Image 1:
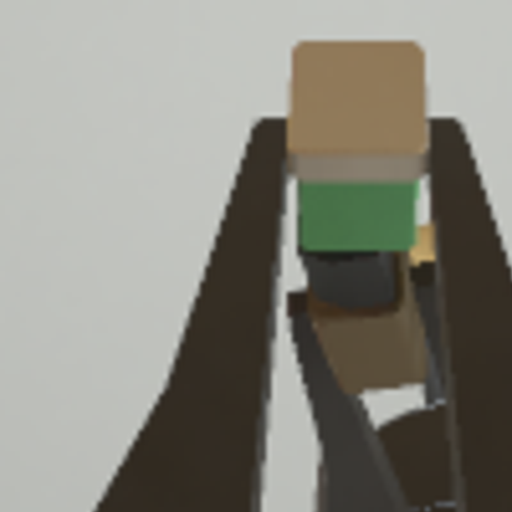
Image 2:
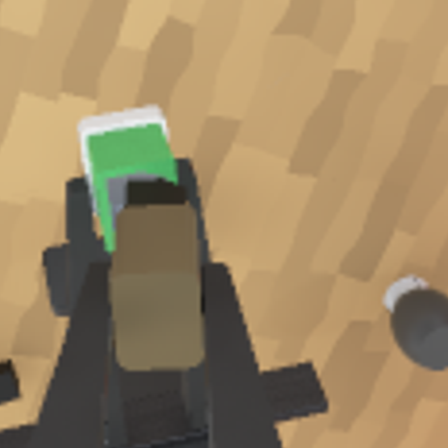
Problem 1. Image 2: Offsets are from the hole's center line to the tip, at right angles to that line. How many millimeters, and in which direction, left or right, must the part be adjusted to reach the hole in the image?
4.0 mm, left
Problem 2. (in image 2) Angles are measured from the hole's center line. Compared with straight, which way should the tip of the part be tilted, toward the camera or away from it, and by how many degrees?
Toward the camera, 11°
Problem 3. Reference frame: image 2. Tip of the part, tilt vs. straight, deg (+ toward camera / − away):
-11°
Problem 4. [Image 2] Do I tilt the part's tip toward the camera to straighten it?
Yes.
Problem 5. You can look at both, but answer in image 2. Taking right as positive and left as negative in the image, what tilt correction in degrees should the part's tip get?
-10°
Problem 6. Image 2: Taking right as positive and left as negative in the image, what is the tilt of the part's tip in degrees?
10°
